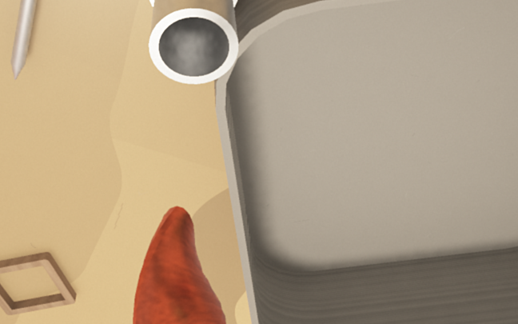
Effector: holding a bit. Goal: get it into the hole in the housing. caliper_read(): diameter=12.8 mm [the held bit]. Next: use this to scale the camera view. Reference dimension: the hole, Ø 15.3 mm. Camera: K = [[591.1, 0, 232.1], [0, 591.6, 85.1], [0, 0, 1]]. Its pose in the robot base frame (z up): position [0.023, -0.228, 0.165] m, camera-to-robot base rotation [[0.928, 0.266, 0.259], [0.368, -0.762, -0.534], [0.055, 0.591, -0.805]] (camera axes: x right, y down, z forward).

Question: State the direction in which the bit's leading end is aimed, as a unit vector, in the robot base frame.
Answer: [-0.01, -0.12, -0.99]

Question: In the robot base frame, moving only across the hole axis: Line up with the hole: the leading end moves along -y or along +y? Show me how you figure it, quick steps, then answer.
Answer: Move right ≈ 2.8 mm, along [0.95, 0.32, 0.00]
Move to the far side ≈ -7.5 mm, along [0.32, -0.95, 0.00]
y: 2.8 × 0.32 + -7.5 × -0.95 = 8.0 mm
Answer: +y

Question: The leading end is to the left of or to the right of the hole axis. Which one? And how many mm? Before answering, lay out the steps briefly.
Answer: Leading end at (176, 236), hole at (194, 47)
Gap along the axis ≈ 44.5 mm
Pushed straight in, it lands at (181, 76)
Its miss has a component of 12.7 px left
Scale that way ≈ 4.59 px/mm
Offset = 12.7 / 4.59 = 2.8 mm
Answer: 2.8 mm left

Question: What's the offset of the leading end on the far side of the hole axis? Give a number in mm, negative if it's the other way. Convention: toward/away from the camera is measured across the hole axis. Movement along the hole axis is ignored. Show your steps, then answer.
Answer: Leading end at (176, 236), hole at (194, 47)
Gap along the axis ≈ 44.5 mm
Pushed straight in, it lands at (181, 76)
Its miss has a component of 28.7 px to the far side
Scale that way ≈ 3.8 px/mm
Offset = 28.7 / 3.8 = 7.6 mm
Answer: 7.6

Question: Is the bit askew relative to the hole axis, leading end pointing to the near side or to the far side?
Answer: far side

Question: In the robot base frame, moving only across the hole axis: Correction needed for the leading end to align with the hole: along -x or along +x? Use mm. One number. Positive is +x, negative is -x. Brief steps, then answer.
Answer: Move right ≈ 2.8 mm, along [0.95, 0.32, 0.00]
Move to the far side ≈ -7.5 mm, along [0.32, -0.95, 0.00]
x: 2.8 × 0.95 + -7.5 × 0.32 = 0.3 mm
Answer: 0.3

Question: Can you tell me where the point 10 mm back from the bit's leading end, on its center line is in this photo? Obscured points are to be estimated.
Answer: (178, 285)

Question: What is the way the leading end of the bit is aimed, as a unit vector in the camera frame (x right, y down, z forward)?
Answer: [-0.10, -0.50, 0.86]

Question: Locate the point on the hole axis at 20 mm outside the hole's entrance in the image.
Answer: (194, 105)

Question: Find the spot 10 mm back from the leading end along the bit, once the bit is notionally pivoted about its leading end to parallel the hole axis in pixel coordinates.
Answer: (175, 290)
